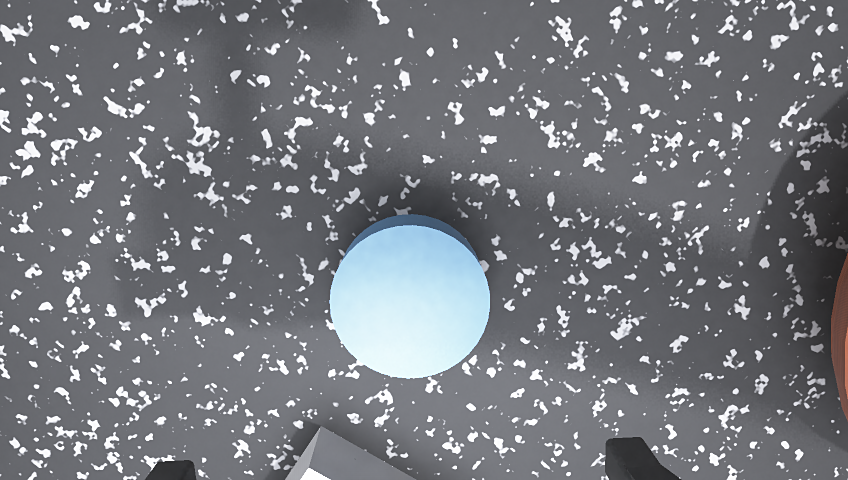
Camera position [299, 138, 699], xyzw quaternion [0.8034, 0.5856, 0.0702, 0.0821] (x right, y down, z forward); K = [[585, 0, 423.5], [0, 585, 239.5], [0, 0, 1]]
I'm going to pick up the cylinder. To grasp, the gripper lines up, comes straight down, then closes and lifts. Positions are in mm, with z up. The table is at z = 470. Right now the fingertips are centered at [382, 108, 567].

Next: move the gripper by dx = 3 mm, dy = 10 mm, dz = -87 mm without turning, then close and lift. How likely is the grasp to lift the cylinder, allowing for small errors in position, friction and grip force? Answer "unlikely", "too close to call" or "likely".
too close to call
